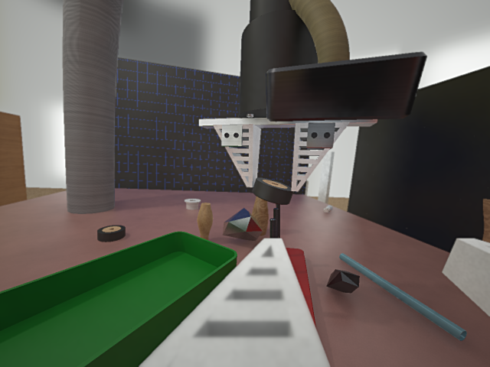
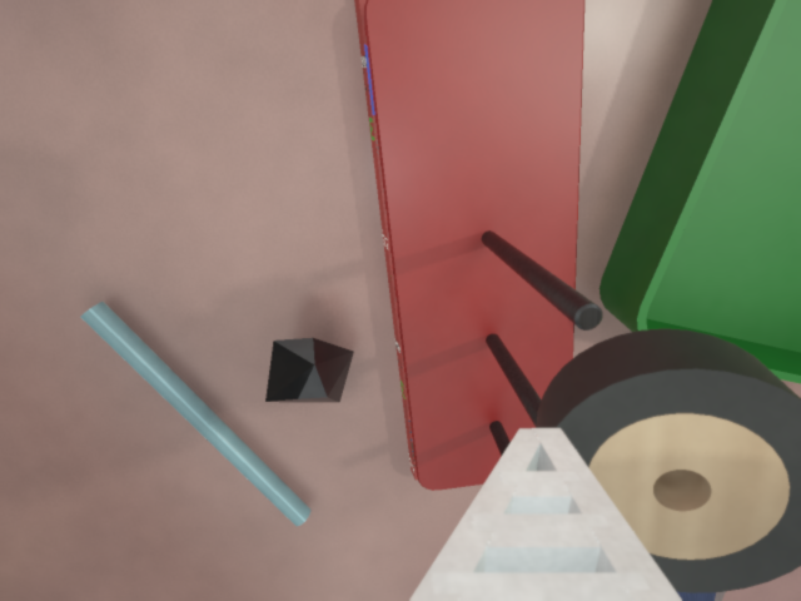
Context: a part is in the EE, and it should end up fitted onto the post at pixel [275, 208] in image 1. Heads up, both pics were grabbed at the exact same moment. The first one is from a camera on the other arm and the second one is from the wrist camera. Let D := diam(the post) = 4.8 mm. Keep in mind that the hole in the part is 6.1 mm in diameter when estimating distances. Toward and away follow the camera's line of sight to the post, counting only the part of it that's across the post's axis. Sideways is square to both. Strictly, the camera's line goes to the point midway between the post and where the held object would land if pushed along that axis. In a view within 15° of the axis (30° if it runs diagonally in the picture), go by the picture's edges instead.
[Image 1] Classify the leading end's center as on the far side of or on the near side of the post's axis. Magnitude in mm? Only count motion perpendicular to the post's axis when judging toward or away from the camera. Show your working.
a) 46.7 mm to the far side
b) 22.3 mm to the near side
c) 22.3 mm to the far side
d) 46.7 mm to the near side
Image 1: leading end at (270, 197), post at (275, 208)
Image 2: leading end at (653, 430), post at (582, 482)
Let g be the gap along the axis, d the offset away from image 1's camera, and s the offset to the right in image 1
s ≈ -4.6 mm
In image 1 it looks 9.0 mm out along the axis: 0.97 g + 0.24 d = 9.0
In image 2 it looks -1.6 mm out along the axis: 0.75 g + 0.62 d - 0.25 s = -1.6
Solving: g = 14.8 mm, d = -22.3 mm
Answer: b
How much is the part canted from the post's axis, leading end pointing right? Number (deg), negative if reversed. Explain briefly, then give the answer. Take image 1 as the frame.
Leading end at (270, 197)
10 mm back along its center line: (274, 186)
If it were straight, that would be at (270, 185)
The difference has a component of 3.8 px right
At about 1.23 px/mm, that's 3.8 / 1.23 = 3.1 mm
Its tail end leans asin(3.1 / 10) = 18° that way, so its leading end points left
Answer: -18
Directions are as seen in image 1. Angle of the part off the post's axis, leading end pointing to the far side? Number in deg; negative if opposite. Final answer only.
3
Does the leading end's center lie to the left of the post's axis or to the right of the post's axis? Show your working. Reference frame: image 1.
Leading end at (270, 197), post at (275, 208)
Gap along the axis ≈ 14.6 mm
Pushed straight on, it lands at (270, 214)
Its miss has a component of 5.2 px left
Scale that way ≈ 1.13 px/mm
Offset = 5.2 / 1.13 = 4.6 mm
Answer: left
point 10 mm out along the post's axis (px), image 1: (275, 198)
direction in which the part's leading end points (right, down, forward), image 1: [-0.27, 0.94, 0.20]
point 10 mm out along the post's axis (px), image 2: (609, 525)
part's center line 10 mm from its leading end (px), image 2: (676, 479)
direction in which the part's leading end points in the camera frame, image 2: [0.25, -0.33, 0.91]
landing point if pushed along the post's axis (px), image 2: (602, 378)
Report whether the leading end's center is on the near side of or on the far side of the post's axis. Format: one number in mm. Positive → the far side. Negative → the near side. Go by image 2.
-17.4
